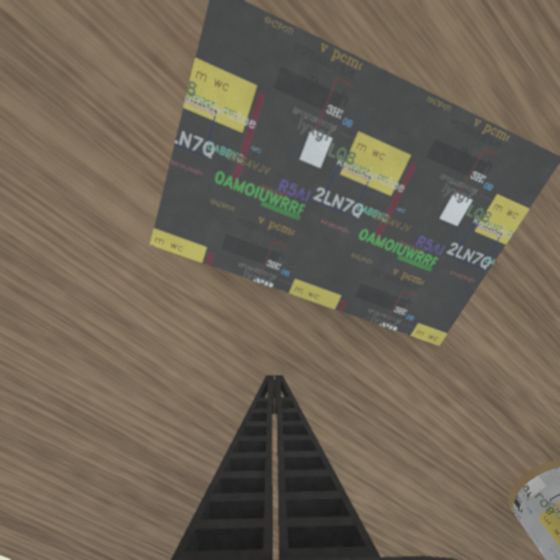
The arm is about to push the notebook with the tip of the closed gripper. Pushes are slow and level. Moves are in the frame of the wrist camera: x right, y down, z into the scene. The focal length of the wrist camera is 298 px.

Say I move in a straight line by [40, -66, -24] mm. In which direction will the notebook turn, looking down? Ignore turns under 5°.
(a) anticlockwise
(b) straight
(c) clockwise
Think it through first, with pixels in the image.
The push goes from [274, 379] to [355, 259].
In the image, it goes mostly up.
The center of mass is at [345, 201].
The push's line passes right of the center of mass.
Pushing up, right of the center of mass, turns it counterclockwise.
Answer: a
